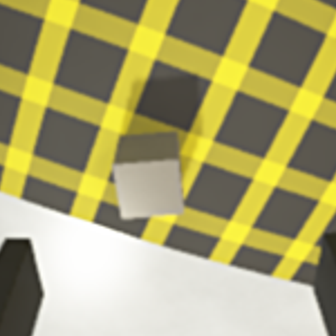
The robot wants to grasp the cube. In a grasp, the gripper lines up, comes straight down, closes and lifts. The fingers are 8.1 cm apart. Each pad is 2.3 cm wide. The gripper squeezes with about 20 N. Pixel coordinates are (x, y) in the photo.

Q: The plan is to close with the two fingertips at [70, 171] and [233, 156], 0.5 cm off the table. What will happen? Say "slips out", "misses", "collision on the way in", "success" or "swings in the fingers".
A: success
